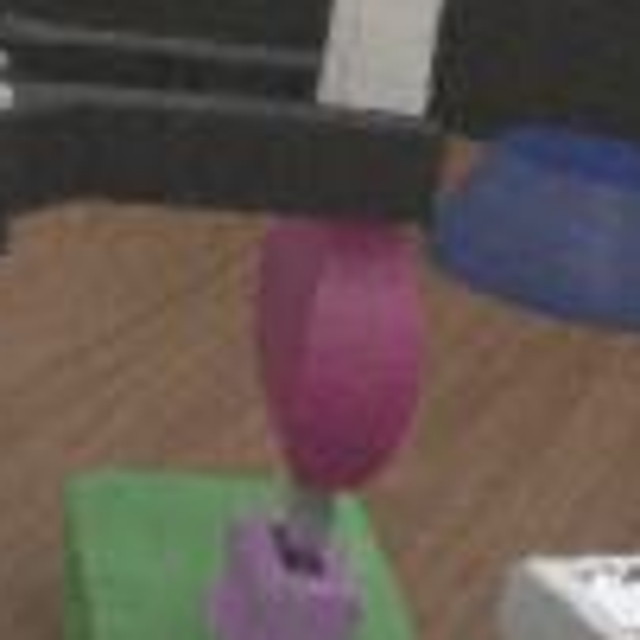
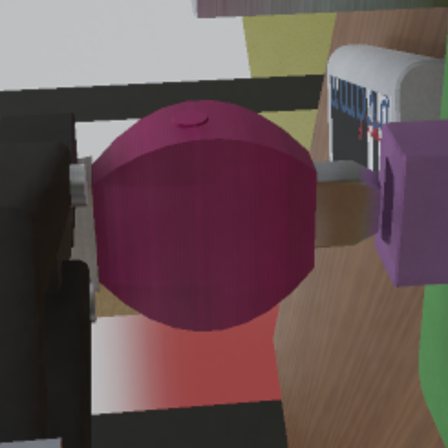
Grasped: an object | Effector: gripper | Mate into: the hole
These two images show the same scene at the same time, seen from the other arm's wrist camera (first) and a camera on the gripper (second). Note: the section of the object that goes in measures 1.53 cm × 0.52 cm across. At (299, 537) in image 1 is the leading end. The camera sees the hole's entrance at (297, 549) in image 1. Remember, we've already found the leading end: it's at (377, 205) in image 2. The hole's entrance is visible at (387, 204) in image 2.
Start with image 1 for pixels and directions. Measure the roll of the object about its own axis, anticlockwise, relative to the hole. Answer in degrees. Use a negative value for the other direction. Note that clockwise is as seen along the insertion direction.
0
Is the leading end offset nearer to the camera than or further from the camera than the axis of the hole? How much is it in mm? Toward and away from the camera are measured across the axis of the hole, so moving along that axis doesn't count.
0 mm
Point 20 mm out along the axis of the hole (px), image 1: (320, 409)
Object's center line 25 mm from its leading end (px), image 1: (328, 360)
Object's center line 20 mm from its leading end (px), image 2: (257, 213)
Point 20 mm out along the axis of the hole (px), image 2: (267, 212)
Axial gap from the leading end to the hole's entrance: 2 mm
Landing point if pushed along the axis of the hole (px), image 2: (387, 204)
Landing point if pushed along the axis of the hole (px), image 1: (297, 549)
